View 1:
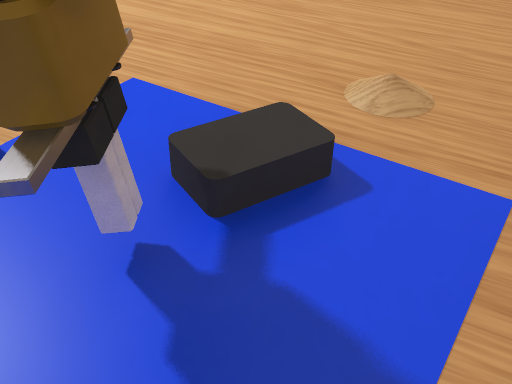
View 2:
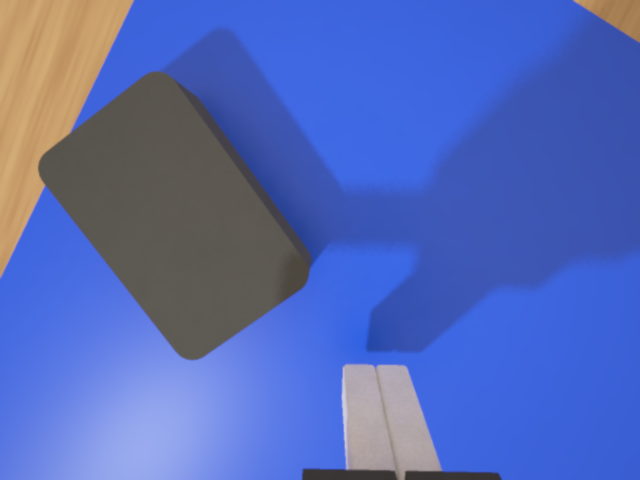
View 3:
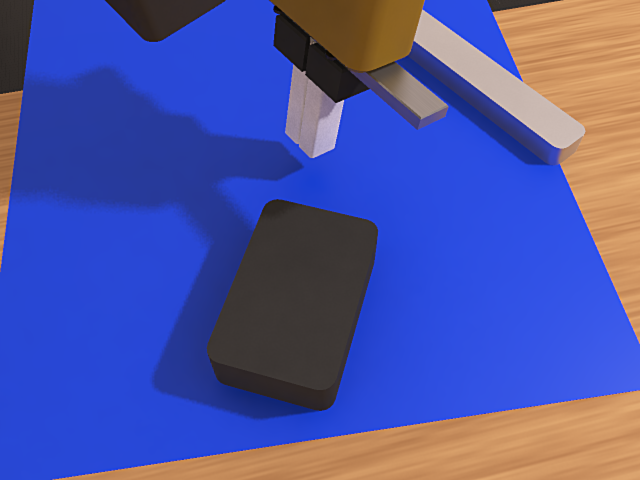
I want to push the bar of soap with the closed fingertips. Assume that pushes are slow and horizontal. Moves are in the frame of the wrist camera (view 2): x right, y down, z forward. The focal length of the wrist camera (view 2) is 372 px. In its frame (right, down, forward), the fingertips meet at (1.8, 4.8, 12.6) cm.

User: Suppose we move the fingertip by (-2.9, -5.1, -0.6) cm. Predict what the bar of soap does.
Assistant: It slides, and turns counterclockwise by about 20° (seen from above).

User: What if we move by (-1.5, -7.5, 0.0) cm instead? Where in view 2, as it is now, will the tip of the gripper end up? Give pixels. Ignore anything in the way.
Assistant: (328, 162)

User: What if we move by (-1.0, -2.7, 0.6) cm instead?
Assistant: (344, 298)

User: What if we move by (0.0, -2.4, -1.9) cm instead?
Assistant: (383, 323)
